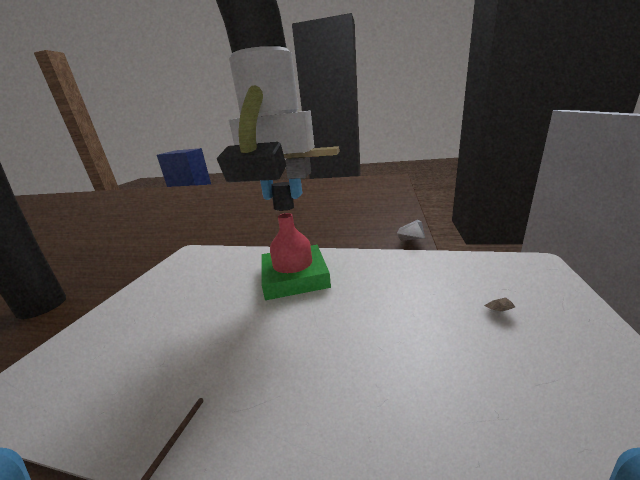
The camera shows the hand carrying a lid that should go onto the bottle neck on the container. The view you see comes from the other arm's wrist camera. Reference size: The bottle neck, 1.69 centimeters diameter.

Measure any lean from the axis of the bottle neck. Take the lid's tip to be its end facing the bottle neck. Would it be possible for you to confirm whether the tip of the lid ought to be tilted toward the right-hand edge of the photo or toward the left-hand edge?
It ought to be tilted toward the right-hand edge.
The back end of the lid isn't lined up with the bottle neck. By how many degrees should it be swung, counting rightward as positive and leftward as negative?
-4°
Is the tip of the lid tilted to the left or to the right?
The tip is tilted to the left.
